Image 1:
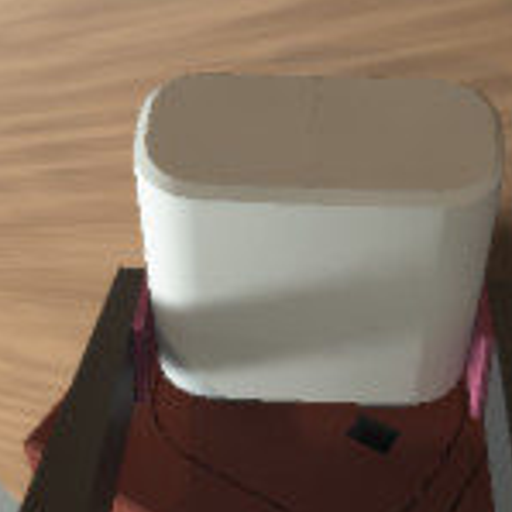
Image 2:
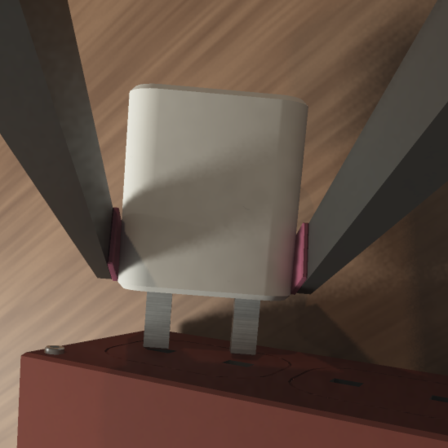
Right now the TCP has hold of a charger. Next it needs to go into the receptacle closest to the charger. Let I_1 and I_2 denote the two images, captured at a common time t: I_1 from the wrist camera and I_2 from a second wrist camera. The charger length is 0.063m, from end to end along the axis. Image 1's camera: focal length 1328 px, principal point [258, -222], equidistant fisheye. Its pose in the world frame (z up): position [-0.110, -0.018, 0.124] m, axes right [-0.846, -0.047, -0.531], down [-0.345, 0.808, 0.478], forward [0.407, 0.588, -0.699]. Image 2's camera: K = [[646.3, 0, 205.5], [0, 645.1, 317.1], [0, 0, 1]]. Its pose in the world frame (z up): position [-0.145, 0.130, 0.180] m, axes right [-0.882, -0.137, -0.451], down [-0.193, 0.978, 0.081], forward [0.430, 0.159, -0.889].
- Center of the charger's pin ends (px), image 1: [310, 397]
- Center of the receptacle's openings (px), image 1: [309, 401]
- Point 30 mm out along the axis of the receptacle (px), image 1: [314, 294]
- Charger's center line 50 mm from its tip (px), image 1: [318, 198]
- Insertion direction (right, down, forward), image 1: [0.01, 0.83, 0.56]
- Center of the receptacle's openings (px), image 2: [198, 356]
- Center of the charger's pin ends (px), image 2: [199, 351]
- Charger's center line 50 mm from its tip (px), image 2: [215, 150]
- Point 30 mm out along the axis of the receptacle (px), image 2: [207, 238]
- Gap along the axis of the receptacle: 1.4 mm
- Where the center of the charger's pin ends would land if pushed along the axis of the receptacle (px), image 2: [198, 356]
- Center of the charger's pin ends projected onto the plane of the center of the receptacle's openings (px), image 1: [309, 401]
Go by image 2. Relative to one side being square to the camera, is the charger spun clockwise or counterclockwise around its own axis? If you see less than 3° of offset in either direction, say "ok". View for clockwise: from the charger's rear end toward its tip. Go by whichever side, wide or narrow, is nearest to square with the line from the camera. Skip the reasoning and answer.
ok
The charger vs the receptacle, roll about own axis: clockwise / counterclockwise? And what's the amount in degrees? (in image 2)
Counterclockwise, 29°
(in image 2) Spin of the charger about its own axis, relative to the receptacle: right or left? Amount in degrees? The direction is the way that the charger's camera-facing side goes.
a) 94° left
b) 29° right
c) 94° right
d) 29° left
b
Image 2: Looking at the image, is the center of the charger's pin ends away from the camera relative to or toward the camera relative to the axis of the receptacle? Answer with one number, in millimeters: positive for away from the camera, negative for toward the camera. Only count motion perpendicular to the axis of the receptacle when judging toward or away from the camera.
+0.1
